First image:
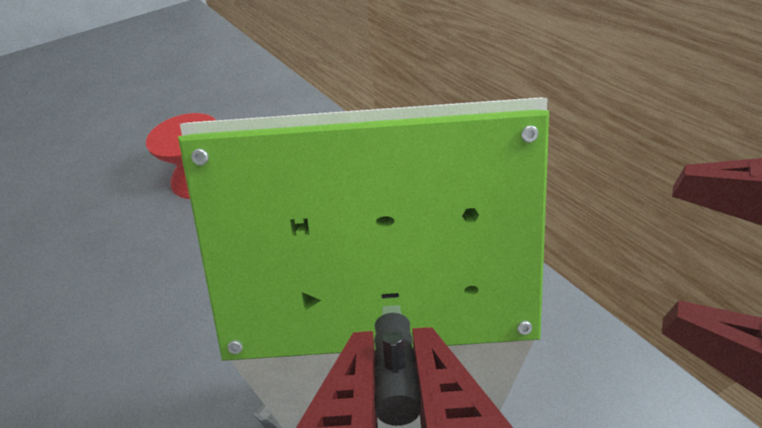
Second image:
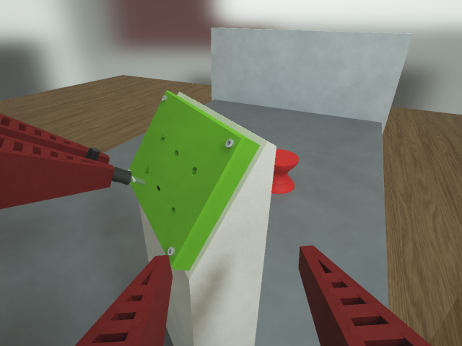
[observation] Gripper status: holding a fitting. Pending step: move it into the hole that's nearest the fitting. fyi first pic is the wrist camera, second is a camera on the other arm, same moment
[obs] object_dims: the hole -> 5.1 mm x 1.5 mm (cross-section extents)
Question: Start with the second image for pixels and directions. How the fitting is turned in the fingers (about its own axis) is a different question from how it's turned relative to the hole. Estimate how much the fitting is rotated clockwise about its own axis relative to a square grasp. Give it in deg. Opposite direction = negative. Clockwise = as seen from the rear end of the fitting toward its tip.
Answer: 0
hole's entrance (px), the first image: (390, 295)
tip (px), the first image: (391, 307)
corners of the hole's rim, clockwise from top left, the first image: (381, 293), (398, 292), (399, 297), (381, 298)
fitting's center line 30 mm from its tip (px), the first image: (396, 382)
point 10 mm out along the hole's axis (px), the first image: (391, 313)
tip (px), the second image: (144, 182)
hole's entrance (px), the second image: (158, 188)
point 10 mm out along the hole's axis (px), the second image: (142, 183)
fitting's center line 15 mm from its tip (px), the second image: (116, 174)
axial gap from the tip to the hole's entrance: 9.3 mm
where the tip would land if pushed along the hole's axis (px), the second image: (159, 186)
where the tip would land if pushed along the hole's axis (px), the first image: (390, 292)
